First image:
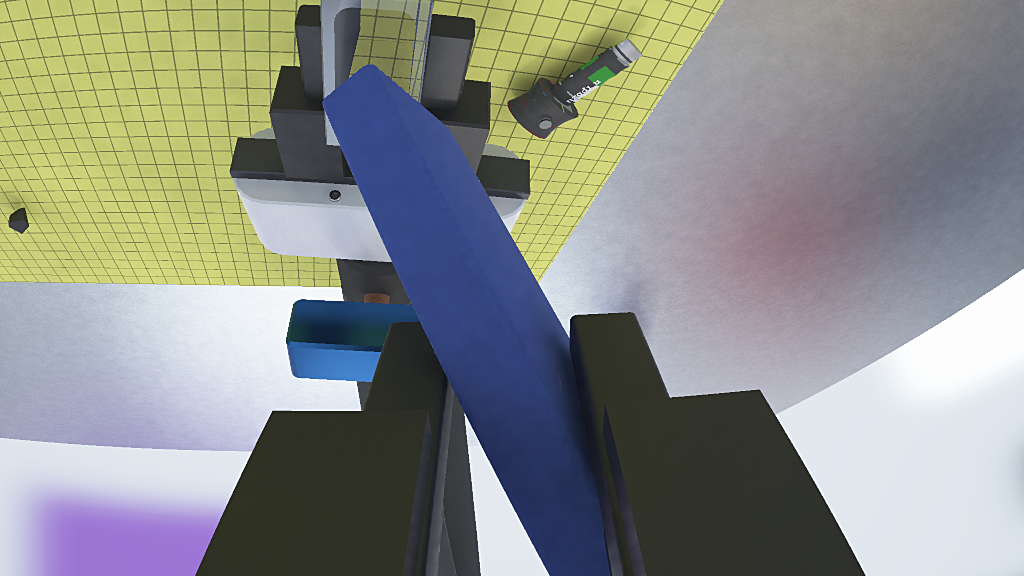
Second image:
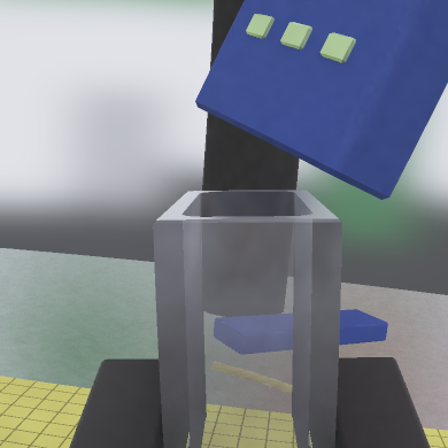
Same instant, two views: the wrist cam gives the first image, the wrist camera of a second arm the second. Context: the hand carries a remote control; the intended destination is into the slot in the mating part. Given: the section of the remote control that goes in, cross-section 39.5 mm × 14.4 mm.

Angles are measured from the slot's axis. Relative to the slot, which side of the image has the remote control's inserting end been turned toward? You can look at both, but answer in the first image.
Left
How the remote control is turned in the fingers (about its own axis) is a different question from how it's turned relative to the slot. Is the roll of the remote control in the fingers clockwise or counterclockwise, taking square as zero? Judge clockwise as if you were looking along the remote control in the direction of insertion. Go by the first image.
Counterclockwise
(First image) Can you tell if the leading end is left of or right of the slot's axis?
Right
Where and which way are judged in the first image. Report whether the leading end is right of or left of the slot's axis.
Right
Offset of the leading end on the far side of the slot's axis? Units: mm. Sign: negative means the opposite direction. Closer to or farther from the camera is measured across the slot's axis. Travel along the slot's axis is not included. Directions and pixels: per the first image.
2.3
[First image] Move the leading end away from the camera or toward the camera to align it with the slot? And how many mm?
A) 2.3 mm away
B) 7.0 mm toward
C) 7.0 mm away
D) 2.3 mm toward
D
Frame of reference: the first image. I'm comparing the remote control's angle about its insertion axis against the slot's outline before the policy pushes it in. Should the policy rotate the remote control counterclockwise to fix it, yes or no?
No.
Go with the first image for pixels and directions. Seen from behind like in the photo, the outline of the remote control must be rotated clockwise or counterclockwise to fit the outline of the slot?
clockwise
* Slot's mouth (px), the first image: (372, 81)
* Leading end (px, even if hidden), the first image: (390, 116)
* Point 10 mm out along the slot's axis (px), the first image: (367, 109)
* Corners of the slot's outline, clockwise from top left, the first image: (334, 6), (417, 12), (403, 143), (336, 138)
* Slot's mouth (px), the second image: (247, 201)
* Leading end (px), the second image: (281, 148)
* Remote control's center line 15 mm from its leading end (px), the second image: (322, 66)
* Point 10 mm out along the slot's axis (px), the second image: (246, 141)
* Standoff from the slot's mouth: 8.9 mm
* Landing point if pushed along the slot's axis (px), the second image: (282, 202)
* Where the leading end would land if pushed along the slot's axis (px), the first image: (394, 91)
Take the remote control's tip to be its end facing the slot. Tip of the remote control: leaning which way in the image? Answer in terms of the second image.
Left
